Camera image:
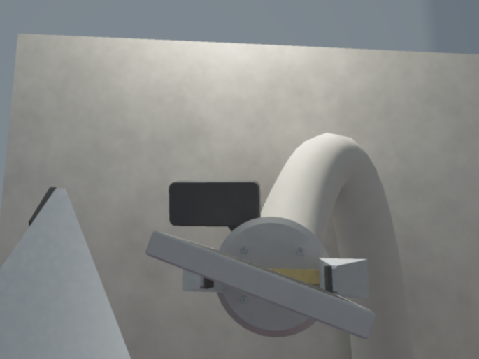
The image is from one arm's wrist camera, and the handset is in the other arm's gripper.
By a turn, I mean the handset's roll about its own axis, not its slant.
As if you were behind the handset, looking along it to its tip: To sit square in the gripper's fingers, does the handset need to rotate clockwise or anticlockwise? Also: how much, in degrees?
19° clockwise

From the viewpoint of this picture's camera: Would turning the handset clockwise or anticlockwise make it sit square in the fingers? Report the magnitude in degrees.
19° anticlockwise

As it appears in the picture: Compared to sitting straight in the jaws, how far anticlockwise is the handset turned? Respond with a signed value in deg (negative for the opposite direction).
-19
